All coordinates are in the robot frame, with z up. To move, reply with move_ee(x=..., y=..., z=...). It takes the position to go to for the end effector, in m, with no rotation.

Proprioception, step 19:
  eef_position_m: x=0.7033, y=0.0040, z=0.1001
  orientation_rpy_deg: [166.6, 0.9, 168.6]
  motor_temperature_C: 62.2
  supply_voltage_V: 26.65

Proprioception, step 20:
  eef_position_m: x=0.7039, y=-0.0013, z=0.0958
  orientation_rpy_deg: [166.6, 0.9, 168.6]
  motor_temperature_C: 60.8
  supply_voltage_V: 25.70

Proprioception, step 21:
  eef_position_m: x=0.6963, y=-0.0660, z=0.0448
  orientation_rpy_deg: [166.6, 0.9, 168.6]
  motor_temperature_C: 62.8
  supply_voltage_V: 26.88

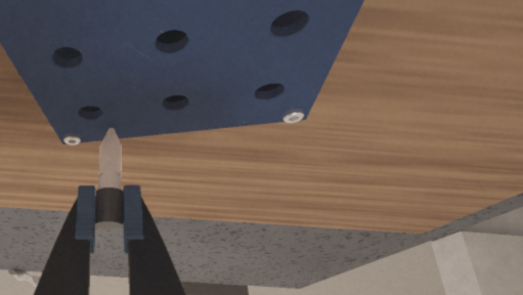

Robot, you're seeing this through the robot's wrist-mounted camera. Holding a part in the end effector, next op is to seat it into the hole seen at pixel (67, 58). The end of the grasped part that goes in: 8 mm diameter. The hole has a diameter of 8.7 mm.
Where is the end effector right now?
x=0.6963, y=-0.0660, z=0.0448

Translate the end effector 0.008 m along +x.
move_ee(x=0.7043, y=-0.0660, z=0.0448)
